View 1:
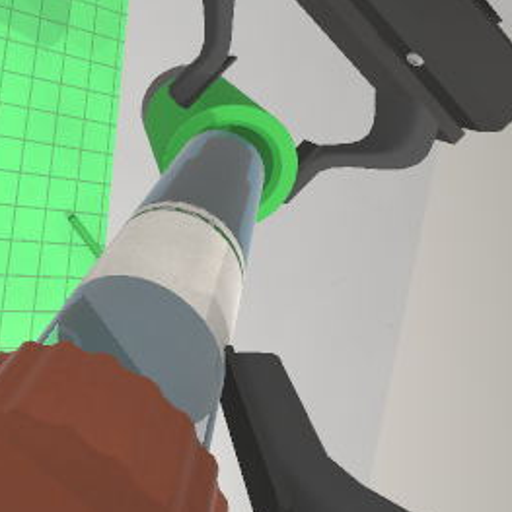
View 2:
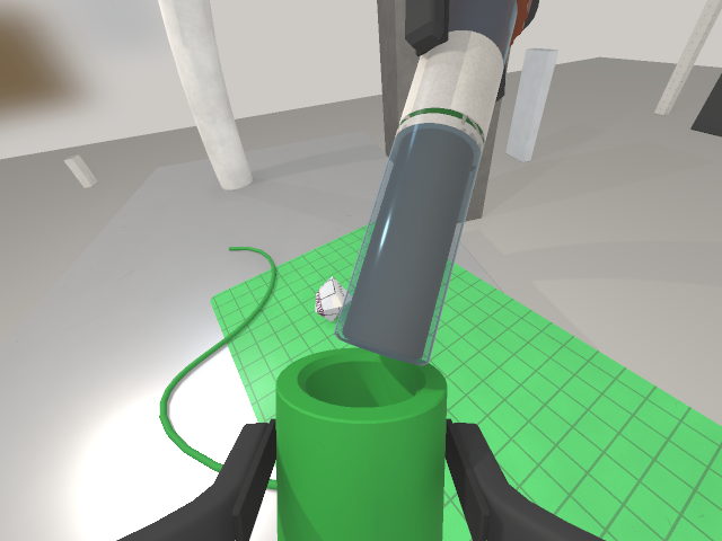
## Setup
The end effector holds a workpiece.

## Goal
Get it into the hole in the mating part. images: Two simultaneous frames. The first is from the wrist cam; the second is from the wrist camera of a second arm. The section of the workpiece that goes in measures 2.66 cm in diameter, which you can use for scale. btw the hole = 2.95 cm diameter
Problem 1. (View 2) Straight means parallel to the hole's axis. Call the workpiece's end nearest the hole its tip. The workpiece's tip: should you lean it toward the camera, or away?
away

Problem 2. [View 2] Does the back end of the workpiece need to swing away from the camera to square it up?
No

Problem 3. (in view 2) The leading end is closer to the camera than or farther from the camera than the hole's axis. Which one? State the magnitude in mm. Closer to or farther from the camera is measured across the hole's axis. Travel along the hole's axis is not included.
Farther, 2 mm

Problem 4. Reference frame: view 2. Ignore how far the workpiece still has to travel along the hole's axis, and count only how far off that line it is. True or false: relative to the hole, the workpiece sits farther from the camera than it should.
True

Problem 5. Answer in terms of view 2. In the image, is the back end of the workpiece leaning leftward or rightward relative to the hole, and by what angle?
Rightward, 16°
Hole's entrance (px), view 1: [230, 169]
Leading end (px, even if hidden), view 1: [220, 170]
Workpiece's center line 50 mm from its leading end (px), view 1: [188, 238]
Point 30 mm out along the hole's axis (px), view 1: [259, 210]
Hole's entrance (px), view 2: [361, 374]
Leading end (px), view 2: [379, 351]
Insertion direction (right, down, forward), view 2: [-0.01, 1.00, 0.07]
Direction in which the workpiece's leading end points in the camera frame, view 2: [-0.29, 0.94, -0.17]
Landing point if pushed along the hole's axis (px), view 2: [379, 371]
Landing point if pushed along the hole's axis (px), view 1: [215, 163]

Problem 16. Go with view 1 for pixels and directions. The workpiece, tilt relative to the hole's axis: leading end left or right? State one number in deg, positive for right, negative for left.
+22

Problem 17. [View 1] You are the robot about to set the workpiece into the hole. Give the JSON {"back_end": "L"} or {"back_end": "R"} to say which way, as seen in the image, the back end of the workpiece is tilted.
{"back_end": "L"}
